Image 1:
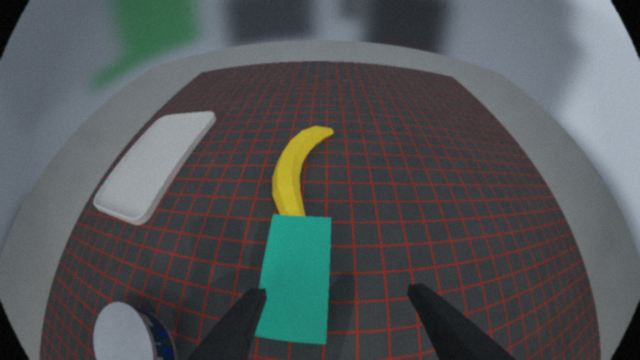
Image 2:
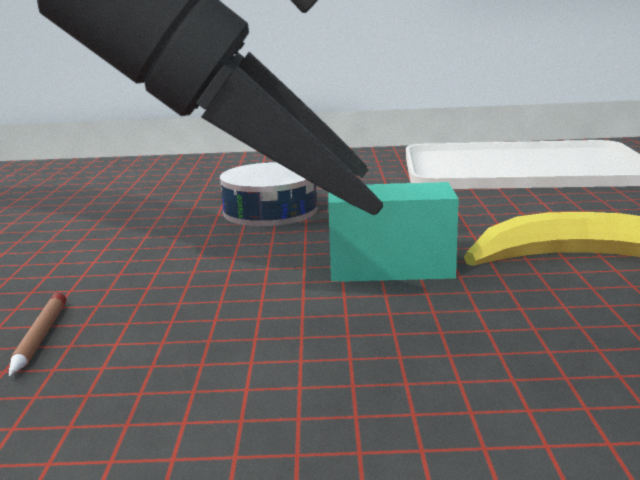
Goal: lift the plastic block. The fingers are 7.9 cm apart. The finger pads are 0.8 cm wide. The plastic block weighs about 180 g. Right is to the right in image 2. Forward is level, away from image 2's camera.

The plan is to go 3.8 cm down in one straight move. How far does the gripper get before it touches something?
About 0.7 cm
